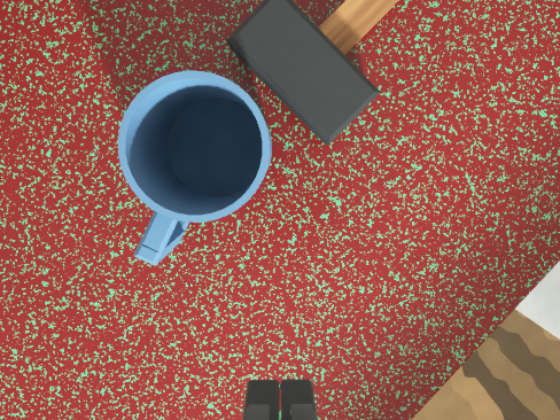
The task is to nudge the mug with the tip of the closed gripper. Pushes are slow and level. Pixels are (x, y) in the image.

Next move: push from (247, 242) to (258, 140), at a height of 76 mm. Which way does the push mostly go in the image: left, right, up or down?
up

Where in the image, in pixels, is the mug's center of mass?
(204, 157)

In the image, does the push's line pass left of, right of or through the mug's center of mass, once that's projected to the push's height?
Right of it

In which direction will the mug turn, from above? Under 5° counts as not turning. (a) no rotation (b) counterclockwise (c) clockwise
b
